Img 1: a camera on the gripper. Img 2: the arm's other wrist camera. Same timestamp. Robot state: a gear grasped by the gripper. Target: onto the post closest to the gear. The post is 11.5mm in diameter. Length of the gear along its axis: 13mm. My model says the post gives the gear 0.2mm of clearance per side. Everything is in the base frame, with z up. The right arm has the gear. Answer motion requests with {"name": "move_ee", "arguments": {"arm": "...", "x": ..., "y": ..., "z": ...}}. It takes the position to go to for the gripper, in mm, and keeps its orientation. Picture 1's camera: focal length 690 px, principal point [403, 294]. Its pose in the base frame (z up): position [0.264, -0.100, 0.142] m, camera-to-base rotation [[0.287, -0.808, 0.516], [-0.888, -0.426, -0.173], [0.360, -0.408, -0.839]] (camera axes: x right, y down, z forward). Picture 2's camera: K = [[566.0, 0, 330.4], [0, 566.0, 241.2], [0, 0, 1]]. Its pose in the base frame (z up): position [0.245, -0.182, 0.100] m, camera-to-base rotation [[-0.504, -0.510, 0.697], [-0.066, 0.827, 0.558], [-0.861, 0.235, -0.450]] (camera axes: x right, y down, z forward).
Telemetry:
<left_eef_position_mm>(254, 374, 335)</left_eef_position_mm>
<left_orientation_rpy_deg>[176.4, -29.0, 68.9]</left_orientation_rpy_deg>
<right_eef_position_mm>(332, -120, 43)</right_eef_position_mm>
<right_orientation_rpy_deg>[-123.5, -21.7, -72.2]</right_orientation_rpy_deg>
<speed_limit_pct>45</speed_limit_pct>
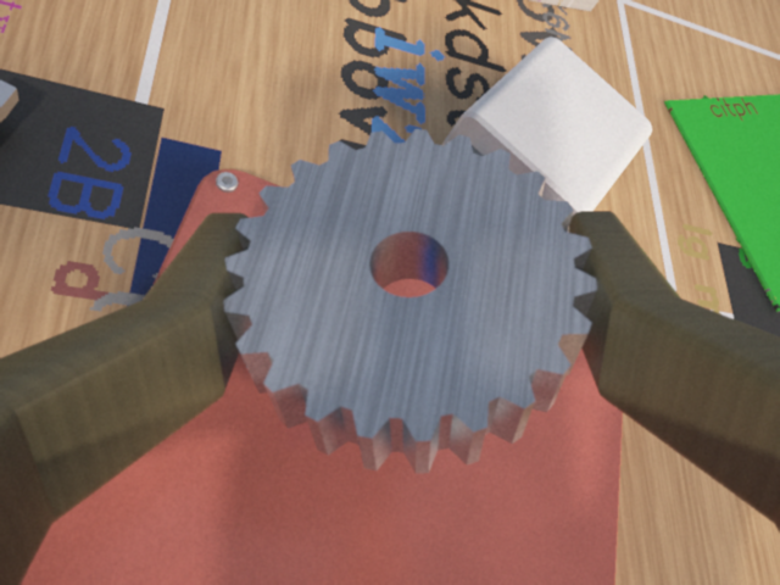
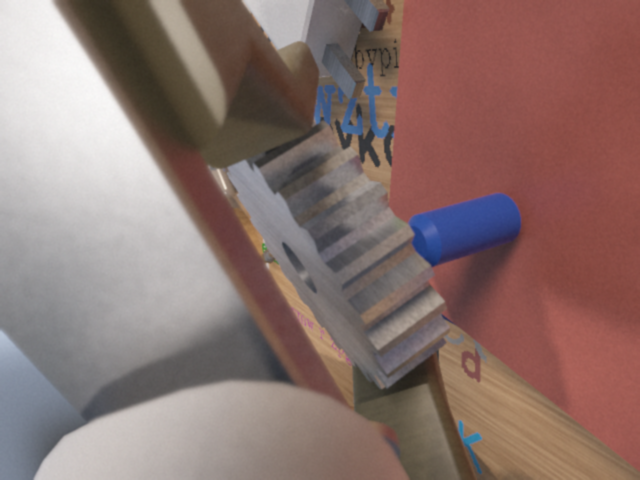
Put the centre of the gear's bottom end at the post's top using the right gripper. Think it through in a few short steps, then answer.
Now at (332, -120, 43)
Move by (-4, 4, -13)
x: 332 - 4 = 328
y: -120 + 4 = -116
z: 43 - 13 = 30
Answer: {"name": "move_ee", "arguments": {"arm": "right", "x": 328, "y": -116, "z": 30}}
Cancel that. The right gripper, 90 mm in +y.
{"name": "move_ee", "arguments": {"arm": "right", "x": 332, "y": -30, "z": 43}}
